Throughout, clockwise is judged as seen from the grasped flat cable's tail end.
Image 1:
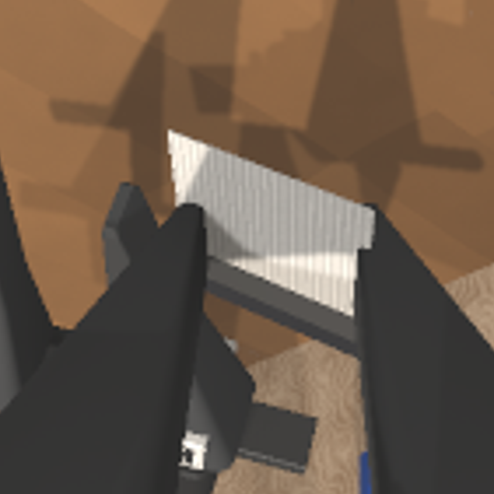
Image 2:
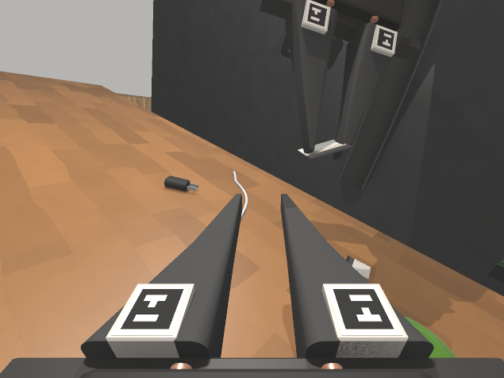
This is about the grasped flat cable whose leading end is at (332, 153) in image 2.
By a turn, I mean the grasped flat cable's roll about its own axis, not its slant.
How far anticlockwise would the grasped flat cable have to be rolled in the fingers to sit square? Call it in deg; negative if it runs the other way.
28
